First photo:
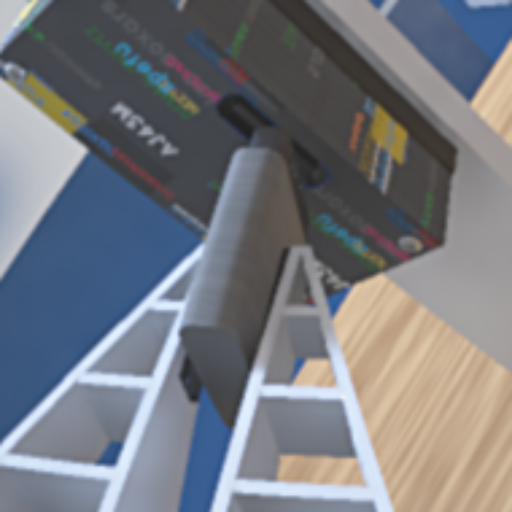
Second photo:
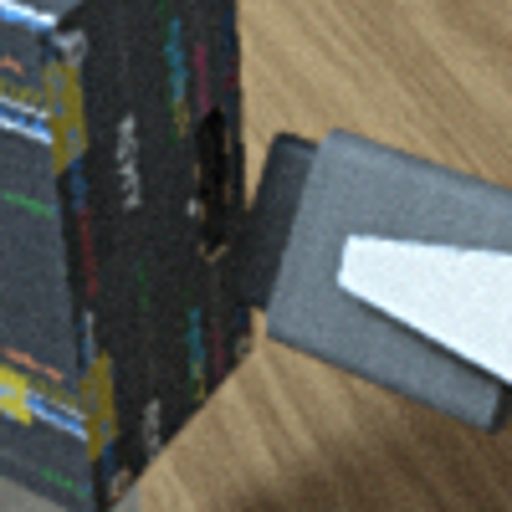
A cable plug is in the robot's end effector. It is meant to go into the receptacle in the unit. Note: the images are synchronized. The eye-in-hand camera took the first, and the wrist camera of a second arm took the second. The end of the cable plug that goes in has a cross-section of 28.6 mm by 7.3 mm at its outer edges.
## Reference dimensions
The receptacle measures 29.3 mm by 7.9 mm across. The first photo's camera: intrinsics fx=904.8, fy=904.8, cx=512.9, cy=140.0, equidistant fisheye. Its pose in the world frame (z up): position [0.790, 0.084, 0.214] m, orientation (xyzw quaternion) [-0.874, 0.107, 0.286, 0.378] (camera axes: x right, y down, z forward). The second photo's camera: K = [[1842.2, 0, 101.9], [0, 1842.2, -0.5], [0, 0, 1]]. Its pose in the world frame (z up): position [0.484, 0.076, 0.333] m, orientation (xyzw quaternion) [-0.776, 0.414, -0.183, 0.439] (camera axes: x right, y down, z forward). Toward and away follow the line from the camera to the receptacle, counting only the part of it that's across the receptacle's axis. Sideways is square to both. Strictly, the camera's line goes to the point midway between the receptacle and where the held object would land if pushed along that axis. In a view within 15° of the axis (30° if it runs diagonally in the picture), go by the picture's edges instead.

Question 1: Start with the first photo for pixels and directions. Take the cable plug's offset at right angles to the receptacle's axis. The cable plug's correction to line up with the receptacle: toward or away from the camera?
Toward
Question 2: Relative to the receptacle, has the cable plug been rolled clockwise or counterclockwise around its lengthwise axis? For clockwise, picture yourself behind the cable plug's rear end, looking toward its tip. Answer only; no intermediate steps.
Clockwise
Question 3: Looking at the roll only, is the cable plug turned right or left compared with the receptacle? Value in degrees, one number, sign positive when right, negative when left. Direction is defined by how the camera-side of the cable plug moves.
36
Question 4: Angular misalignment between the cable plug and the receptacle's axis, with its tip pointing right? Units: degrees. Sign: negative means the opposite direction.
0
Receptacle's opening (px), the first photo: (274, 142)
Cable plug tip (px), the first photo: (283, 178)
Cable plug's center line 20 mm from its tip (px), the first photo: (261, 256)
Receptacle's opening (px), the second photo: (213, 184)
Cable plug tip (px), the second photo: (257, 214)
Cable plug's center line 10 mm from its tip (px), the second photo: (311, 235)
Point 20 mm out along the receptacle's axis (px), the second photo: (320, 225)
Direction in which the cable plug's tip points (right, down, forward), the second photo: [-0.80, -0.27, 0.53]
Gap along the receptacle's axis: 7.6 mm
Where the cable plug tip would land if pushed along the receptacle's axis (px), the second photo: (218, 199)
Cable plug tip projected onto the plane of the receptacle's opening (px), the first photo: (290, 152)
